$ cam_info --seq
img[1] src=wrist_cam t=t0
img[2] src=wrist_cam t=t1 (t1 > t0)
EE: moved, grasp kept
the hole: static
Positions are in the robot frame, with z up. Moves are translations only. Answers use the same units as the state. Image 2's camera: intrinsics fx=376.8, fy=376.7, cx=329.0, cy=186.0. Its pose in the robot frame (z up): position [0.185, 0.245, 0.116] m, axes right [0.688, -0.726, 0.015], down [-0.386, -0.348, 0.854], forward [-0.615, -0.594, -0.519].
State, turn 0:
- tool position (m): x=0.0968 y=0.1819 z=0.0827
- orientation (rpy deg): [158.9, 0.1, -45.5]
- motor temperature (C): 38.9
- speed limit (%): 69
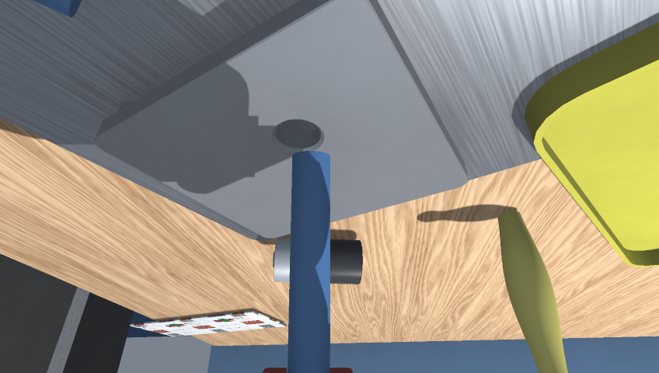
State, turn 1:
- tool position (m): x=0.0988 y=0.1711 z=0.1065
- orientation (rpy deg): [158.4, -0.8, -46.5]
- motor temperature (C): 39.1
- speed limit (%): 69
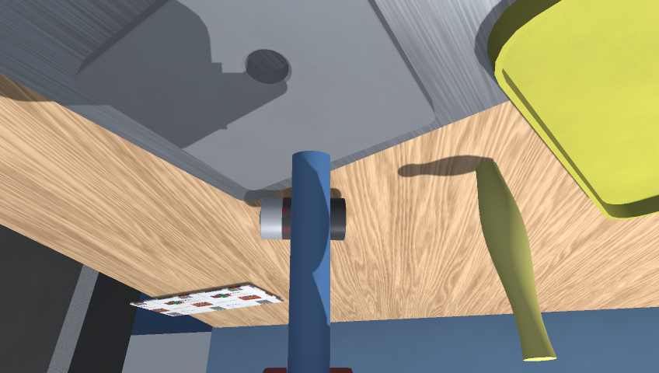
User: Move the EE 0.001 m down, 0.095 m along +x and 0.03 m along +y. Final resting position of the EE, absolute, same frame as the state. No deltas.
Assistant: x=0.1938 y=0.2011 z=0.1055

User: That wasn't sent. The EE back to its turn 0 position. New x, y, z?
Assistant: x=0.0968 y=0.1819 z=0.0827
